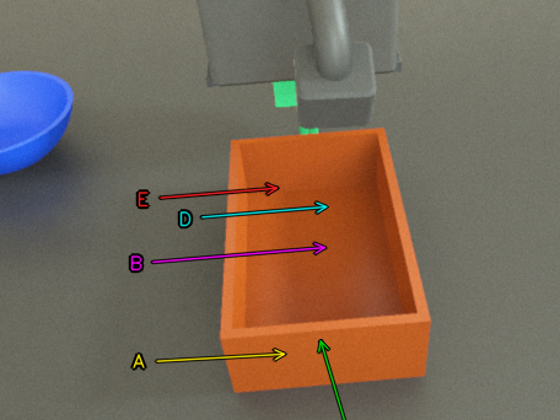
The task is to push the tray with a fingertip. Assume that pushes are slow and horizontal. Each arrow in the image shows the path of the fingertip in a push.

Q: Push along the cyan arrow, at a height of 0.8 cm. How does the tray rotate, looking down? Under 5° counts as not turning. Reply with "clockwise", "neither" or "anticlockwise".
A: clockwise
